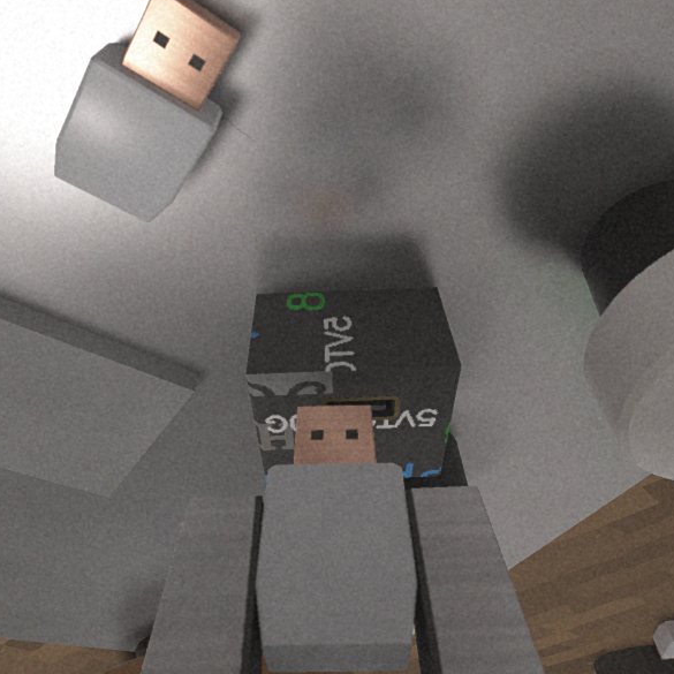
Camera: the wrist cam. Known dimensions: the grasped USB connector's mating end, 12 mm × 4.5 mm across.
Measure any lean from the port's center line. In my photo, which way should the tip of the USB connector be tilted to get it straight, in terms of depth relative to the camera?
Toward the camera
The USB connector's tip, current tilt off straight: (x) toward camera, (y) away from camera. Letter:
y
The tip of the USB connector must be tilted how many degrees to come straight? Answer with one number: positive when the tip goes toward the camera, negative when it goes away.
+3°
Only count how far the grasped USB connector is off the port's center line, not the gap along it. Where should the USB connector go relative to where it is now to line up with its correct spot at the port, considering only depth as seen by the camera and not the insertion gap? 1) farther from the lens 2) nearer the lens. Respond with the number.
1
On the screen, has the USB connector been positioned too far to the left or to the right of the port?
It has been positioned too far to the left.
